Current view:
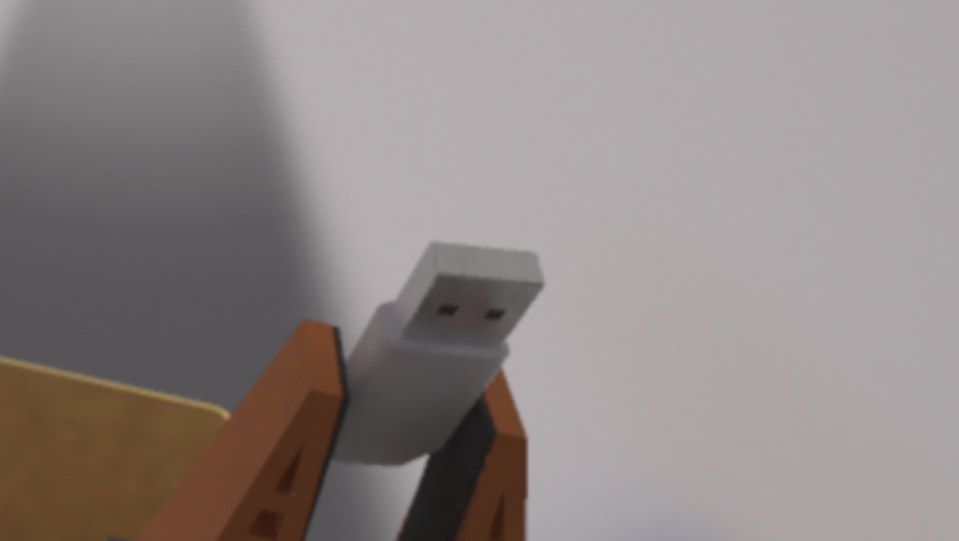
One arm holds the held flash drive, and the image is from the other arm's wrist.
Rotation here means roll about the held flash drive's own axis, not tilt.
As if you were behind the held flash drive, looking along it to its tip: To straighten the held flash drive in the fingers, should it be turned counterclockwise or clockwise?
Counterclockwise

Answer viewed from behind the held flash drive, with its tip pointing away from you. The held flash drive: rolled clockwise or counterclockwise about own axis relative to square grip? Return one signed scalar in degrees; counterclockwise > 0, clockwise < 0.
-11

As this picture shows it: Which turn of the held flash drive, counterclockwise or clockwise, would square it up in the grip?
Clockwise
